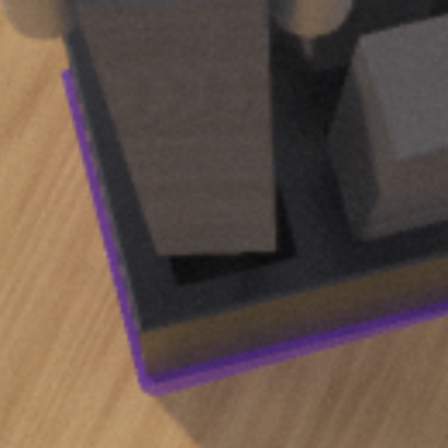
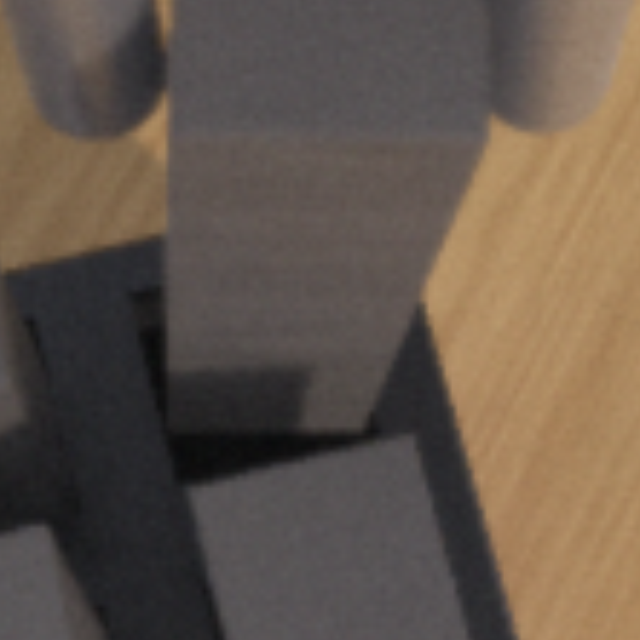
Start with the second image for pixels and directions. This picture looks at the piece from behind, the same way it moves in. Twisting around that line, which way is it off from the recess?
Clockwise.
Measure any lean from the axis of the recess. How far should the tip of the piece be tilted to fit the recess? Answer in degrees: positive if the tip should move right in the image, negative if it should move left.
+4°
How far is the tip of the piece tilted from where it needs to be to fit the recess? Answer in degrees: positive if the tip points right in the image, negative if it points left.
-4°
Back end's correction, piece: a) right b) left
b
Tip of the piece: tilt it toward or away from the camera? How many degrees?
Toward, 4°
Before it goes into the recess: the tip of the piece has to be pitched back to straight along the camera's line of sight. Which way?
Toward the lens
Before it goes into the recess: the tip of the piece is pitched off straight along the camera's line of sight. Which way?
Away from the lens
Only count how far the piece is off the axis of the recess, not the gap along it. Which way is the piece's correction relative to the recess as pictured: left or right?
Left
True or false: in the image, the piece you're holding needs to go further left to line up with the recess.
True
